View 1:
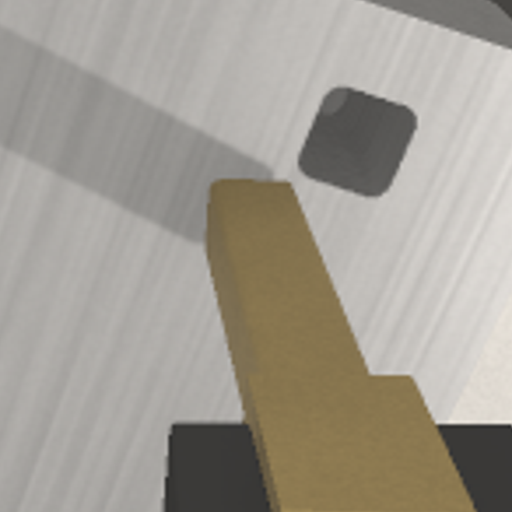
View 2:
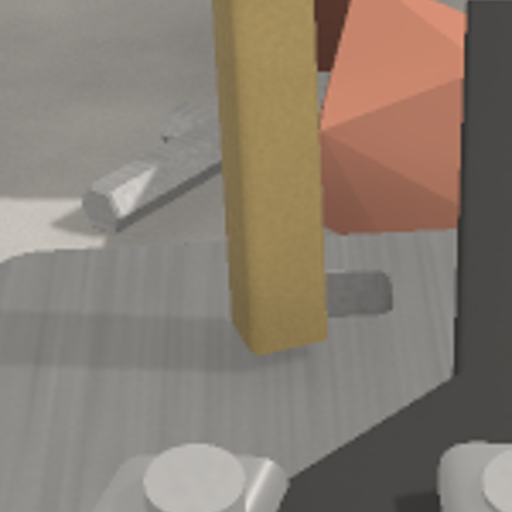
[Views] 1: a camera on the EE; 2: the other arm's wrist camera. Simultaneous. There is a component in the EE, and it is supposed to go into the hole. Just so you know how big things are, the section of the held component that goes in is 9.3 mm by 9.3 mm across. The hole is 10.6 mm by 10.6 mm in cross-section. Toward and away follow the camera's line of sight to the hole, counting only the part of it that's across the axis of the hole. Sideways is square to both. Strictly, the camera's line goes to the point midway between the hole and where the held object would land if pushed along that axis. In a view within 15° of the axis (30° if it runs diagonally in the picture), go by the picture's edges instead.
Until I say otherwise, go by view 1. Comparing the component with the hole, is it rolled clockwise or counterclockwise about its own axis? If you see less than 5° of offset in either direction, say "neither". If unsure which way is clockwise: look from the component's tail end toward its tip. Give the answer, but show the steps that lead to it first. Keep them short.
Across its tip, its midline runs from (206, 219) to (291, 220)
Matched to the hole, that would run from (209, 207) to (288, 233)
So it's rolled about 18° counterclockwise
So: counterclockwise

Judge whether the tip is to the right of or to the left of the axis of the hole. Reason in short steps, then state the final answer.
Tip at (249, 220), hole at (357, 142)
Gap along the axis ≈ 2.4 mm
Pushed straight in, it lands at (246, 213)
Its miss has a component of 129.3 px left
Scale that way ≈ 9.35 px/mm
Offset = 129.3 / 9.35 = 13.8 mm
So: left
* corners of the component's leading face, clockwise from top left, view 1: (209, 179), (295, 180), (288, 260), (204, 259)
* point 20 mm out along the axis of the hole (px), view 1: (388, 198)
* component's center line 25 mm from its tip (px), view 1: (274, 301)
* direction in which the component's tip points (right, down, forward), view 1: [0.07, -0.42, 0.91]
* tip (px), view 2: (279, 328)
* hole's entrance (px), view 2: (347, 292)
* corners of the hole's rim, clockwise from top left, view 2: (301, 273), (388, 268), (394, 313), (304, 318)
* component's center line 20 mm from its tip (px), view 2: (271, 171)
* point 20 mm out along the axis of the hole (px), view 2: (341, 142)
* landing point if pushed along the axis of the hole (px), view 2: (280, 346)
